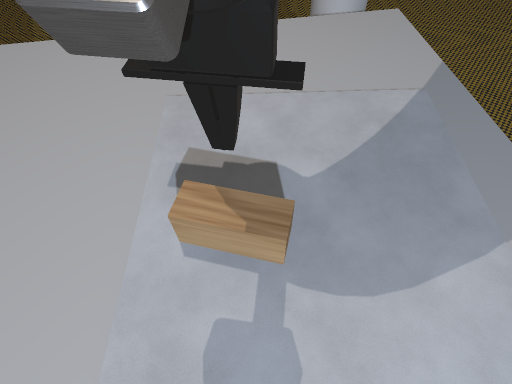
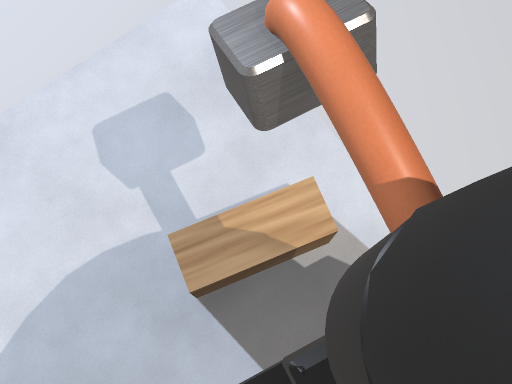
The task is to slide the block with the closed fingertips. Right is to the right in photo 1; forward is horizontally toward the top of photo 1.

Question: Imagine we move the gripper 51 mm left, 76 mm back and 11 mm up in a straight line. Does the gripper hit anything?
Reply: Yes
